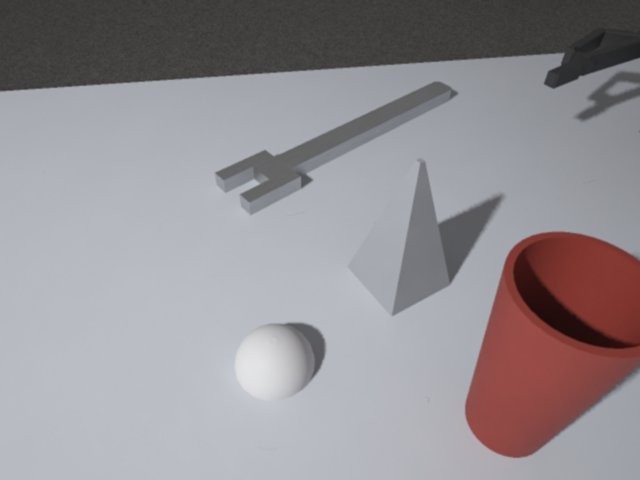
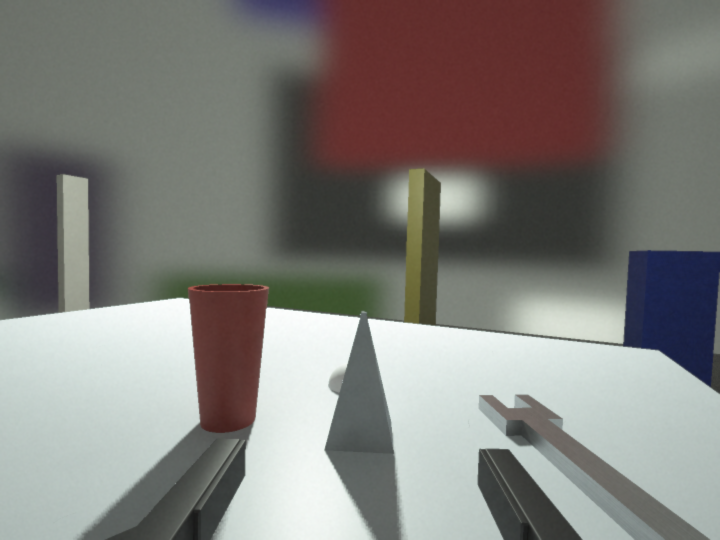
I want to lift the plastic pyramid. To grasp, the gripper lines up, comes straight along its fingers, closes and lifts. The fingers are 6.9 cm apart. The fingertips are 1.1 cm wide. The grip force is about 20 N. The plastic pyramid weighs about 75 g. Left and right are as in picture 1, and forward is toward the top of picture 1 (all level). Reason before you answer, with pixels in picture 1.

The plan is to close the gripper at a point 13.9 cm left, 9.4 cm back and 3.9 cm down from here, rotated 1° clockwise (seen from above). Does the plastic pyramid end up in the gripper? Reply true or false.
Open fingertips: (376, 201) and (447, 268)
Their height above the table: 3.9 cm
Way in: clear.
The fingers overlap it by 1.4 cm from their tips.
Width at the pads: 3.2 cm
Once gripped, the pads press on it about 15° from head-on.
Weight: about 75 g
Center of mass: (402, 249)
The pads can hold that.
Answer: true
